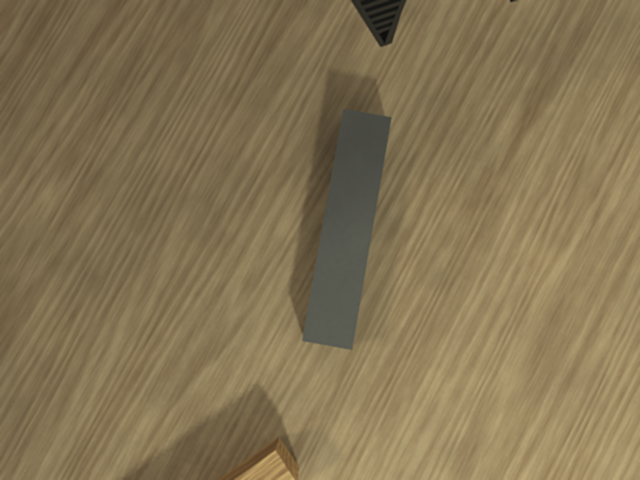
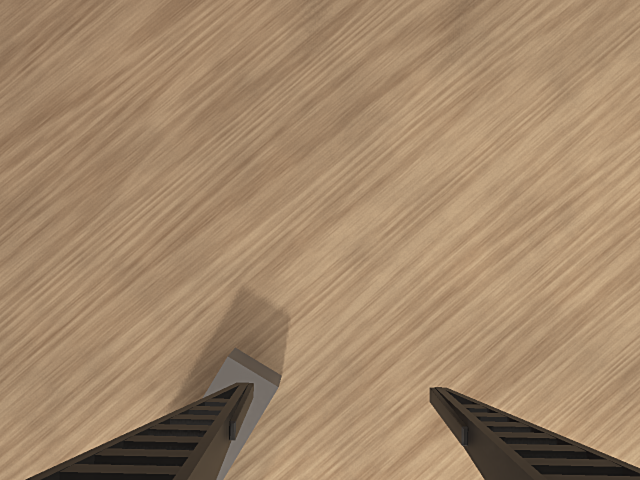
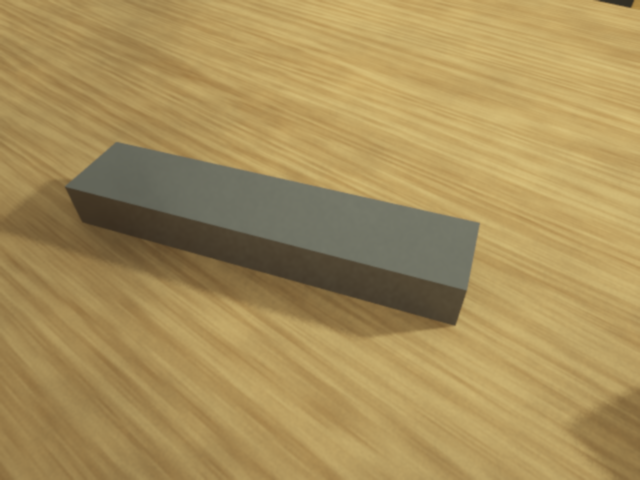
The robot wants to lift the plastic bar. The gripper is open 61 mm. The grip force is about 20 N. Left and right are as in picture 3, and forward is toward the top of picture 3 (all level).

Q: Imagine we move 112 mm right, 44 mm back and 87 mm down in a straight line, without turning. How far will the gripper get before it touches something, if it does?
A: About 102 mm
